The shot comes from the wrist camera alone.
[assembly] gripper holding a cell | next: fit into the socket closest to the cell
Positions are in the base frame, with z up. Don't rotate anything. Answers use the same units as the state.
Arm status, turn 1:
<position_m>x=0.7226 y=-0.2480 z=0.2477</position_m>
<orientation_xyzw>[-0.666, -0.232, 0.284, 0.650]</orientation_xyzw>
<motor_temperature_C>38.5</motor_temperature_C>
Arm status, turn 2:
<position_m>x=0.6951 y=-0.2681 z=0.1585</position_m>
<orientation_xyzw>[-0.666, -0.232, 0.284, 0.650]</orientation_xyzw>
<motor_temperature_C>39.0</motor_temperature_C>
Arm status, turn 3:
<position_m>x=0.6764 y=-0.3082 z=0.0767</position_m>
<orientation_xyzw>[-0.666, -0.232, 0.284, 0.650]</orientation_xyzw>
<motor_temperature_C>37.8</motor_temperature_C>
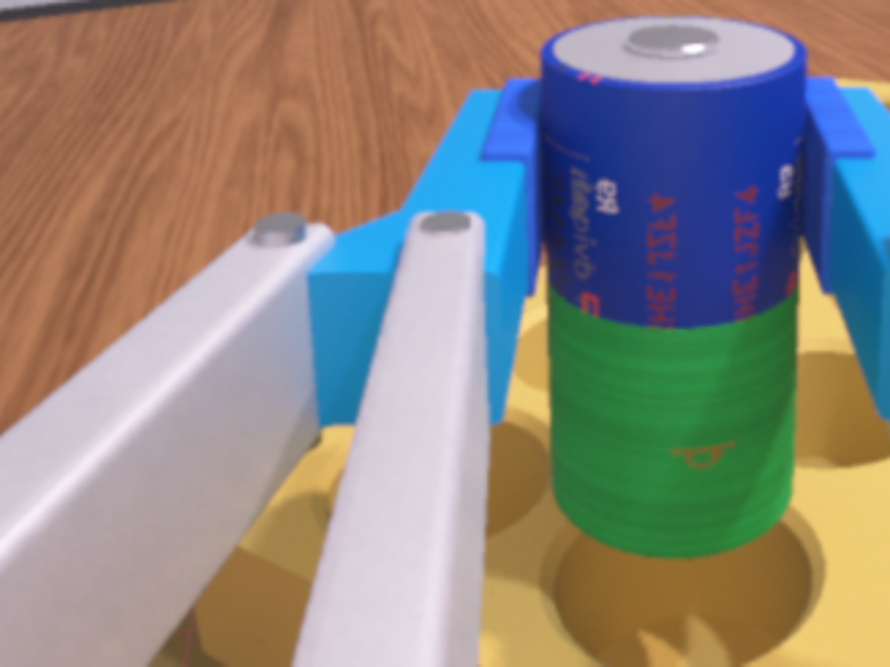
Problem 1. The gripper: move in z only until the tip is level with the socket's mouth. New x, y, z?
x=0.6764 y=-0.3082 z=0.0689
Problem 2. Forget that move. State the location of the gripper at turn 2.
x=0.6951 y=-0.2681 z=0.1585
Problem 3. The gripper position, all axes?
x=0.6764 y=-0.3082 z=0.0767
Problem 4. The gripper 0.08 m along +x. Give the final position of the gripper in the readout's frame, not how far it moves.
x=0.7564 y=-0.3082 z=0.0767
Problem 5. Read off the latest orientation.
[-0.666, -0.232, 0.284, 0.650]
